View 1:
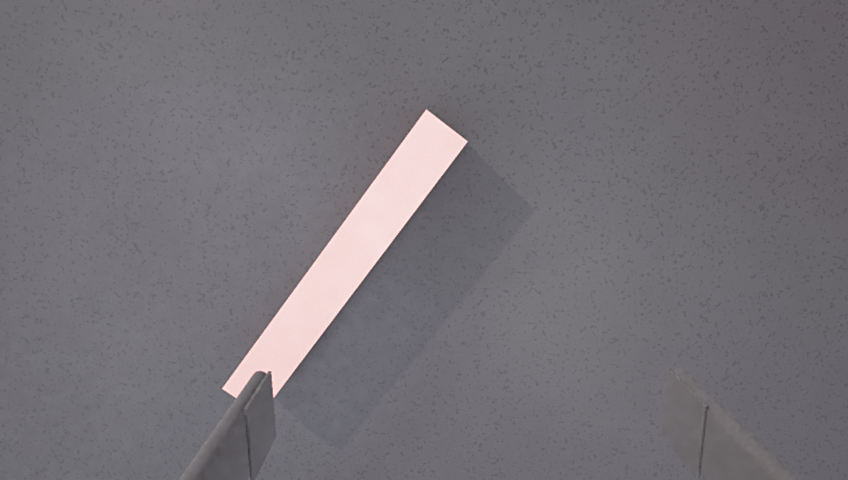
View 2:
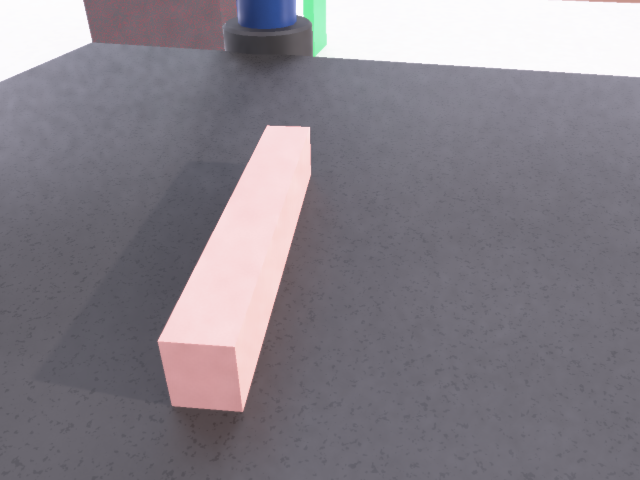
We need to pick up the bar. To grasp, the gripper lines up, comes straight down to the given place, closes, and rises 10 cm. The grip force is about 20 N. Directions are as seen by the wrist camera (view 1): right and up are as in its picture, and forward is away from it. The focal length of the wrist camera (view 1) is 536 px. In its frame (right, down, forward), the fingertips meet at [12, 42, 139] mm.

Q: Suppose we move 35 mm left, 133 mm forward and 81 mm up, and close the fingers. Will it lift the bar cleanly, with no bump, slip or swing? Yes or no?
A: Yes

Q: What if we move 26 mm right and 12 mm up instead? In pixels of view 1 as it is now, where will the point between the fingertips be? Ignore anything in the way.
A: [569, 357]

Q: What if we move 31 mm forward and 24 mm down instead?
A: [460, 450]

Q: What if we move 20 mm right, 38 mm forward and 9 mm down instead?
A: [518, 394]

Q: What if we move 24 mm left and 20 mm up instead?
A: [376, 326]
